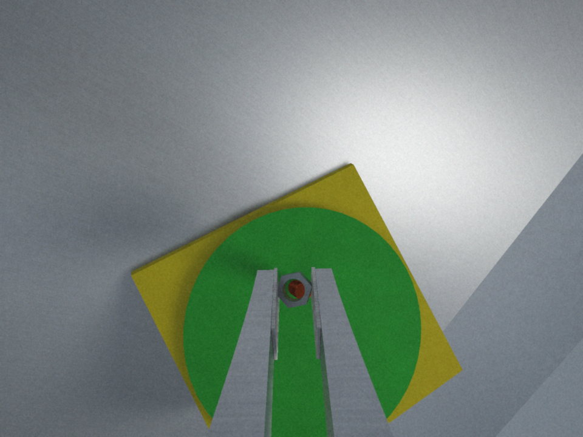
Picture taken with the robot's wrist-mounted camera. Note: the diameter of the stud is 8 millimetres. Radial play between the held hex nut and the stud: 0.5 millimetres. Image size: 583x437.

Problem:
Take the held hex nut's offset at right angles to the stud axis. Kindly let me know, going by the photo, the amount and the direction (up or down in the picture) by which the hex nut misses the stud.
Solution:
Up, 3 mm
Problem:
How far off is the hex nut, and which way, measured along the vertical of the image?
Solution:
3 mm toward the top
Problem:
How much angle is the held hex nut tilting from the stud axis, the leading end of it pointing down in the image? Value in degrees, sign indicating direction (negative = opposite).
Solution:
-2
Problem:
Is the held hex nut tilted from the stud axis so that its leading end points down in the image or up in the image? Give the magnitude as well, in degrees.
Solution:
Up, 2°
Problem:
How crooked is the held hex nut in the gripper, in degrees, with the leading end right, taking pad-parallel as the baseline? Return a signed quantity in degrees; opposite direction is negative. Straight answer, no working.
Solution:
+8
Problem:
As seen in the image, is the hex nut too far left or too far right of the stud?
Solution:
Too far left
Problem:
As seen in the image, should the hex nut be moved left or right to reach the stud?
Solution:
Right
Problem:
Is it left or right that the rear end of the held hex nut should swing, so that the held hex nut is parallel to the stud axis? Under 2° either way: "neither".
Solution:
Right
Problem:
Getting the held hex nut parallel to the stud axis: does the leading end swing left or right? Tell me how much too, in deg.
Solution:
Left, 19°
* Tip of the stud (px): (303, 291)
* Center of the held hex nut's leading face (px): (296, 287)
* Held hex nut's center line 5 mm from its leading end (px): (294, 289)
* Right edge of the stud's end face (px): (311, 291)
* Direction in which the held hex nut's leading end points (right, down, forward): [0.16, 0.08, 0.98]
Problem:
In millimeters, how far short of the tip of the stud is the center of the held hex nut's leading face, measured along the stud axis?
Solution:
Can't tell exactly when looking along the axis: roughly 2 to 18 mm. A look from the side would settle it.
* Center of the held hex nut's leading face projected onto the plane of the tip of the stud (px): (292, 285)
